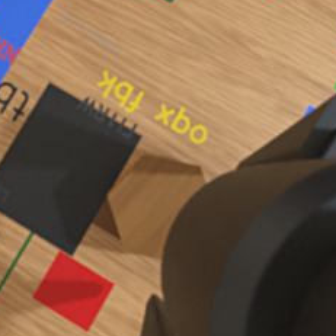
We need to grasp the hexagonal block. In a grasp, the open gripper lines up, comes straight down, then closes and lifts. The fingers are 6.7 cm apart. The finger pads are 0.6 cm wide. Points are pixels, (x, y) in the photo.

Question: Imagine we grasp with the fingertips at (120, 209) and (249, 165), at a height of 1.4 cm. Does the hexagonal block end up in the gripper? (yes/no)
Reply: no
